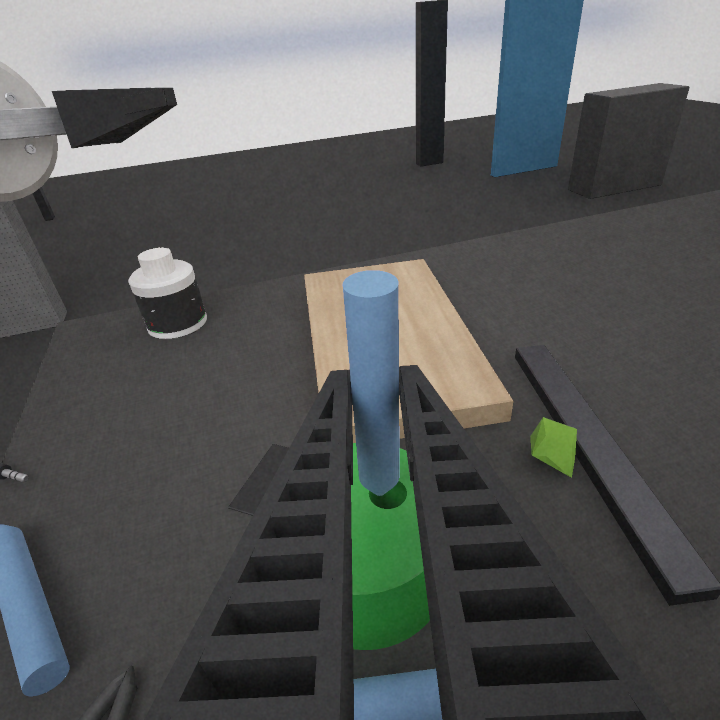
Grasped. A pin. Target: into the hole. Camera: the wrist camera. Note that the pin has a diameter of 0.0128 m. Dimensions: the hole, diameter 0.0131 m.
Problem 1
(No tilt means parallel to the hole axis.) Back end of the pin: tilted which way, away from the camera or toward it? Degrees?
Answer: Toward the camera, 1.7°

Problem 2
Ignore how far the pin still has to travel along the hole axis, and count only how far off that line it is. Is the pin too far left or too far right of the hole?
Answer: left

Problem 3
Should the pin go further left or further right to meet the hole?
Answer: right

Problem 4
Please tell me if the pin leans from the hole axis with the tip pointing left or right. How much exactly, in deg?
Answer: 1.1° left

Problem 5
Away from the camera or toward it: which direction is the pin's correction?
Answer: Away from the camera.

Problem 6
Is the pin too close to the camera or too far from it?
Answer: Too close
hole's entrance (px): (387, 493)
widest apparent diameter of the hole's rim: 38 px
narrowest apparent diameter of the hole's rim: 31 px
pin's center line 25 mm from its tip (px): (377, 437)
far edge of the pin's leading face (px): (379, 485)
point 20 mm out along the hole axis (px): (385, 452)
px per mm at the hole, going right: 2.9
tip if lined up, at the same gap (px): (386, 479)
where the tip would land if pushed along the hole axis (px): (380, 504)
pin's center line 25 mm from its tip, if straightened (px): (375, 435)
